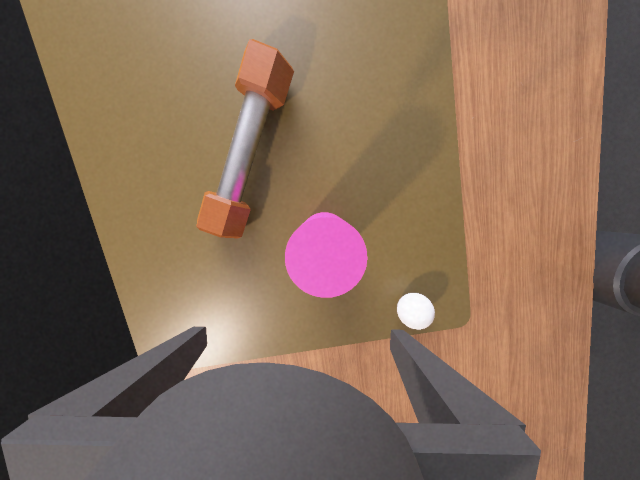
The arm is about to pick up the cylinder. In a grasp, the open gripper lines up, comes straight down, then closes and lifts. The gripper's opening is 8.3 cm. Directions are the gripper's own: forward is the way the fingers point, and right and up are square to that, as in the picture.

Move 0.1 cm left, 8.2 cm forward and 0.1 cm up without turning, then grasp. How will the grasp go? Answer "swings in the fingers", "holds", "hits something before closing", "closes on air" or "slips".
slips

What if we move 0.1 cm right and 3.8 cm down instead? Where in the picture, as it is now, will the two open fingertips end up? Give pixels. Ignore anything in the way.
[215, 409] and [388, 412]

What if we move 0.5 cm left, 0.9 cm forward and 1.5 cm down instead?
[207, 352] and [372, 355]

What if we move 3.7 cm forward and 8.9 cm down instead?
[243, 424] and [365, 427]

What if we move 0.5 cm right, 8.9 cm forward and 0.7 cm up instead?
[267, 266] and [364, 267]
